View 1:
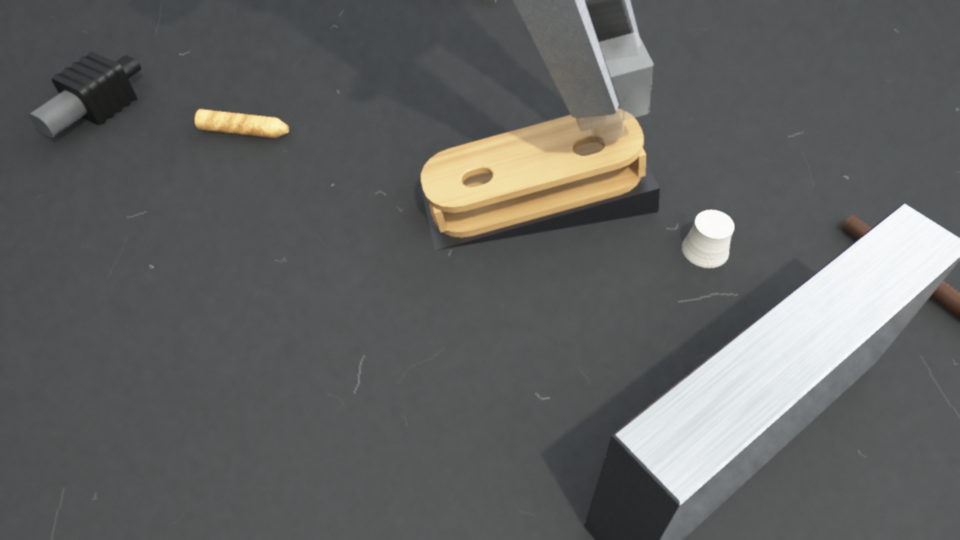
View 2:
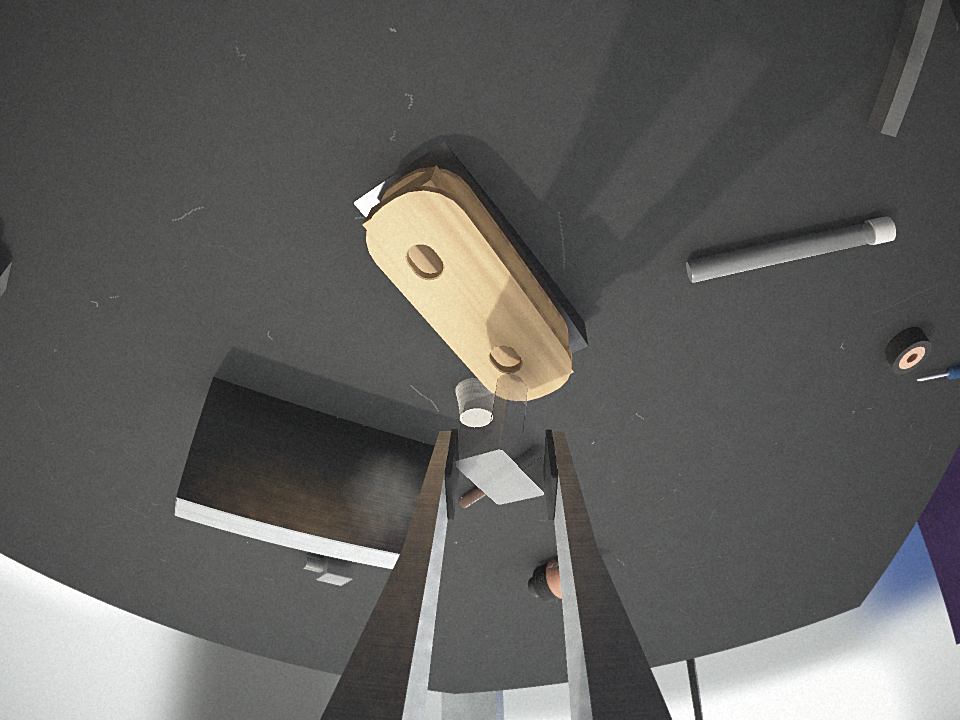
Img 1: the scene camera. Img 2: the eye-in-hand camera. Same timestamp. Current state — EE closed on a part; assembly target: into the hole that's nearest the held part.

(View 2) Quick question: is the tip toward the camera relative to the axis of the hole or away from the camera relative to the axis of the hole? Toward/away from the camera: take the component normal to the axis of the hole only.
Away
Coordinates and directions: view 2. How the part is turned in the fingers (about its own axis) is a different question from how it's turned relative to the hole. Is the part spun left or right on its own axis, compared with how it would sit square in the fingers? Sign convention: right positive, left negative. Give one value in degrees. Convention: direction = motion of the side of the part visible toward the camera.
-32
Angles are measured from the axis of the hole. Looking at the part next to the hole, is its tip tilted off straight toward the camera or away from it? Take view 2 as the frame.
Its tip is tilted off toward the camera.
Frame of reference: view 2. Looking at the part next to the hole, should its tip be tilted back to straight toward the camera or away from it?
Its tip should be tilted back away from the camera.
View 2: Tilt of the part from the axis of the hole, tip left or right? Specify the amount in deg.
5 degrees right
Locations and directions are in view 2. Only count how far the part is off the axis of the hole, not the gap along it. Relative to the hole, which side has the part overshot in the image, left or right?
Right
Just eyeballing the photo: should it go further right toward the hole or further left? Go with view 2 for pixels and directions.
It should go further left.
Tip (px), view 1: (607, 133)
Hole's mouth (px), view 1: (588, 145)
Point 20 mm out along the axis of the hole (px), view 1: (586, 108)
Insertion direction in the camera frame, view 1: [0.16, 0.59, 0.79]
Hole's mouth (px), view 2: (505, 360)
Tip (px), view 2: (512, 385)
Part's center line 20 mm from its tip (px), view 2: (506, 429)
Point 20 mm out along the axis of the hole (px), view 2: (504, 400)
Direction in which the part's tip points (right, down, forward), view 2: [0.14, -0.70, 0.70]
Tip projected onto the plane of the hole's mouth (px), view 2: (512, 375)
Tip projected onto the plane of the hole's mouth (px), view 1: (607, 143)
